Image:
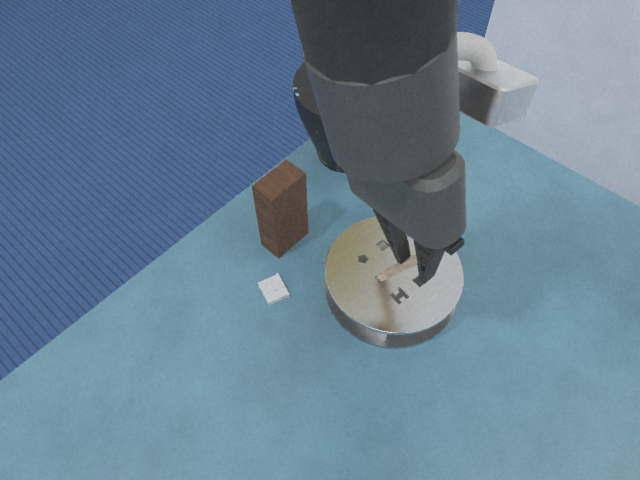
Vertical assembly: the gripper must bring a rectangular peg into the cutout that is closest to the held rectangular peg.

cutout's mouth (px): (380, 276)
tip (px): (382, 276)
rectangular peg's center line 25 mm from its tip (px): (393, 270)
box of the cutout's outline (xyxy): [374, 271, 387, 282]
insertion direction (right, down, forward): [0.01, 0.57, 0.82]
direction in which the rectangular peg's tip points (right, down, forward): [-0.22, 0.23, 0.95]
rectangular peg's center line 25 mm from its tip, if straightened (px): (385, 259)
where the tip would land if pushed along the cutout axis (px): (381, 278)
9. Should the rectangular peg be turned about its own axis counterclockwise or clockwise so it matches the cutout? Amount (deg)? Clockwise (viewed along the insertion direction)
Hard to tell from this view: probably between 23 deg clockwise and 6 deg counterclockwise. I'd look again from closer, or from another side.
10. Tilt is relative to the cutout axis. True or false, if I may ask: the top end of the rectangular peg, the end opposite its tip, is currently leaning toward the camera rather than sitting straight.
True
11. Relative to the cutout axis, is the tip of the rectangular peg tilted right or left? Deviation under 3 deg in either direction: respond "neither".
left
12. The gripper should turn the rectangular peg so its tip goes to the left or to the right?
So the tip goes to the right.
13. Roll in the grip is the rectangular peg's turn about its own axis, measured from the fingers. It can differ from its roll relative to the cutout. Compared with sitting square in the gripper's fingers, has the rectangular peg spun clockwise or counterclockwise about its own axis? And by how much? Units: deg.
Unclear from this view: somewhere between 1 deg counterclockwise and 30 deg counterclockwise. I'd look again from closer, or from another side.
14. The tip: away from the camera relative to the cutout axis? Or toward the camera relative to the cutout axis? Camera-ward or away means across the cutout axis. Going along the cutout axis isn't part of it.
toward
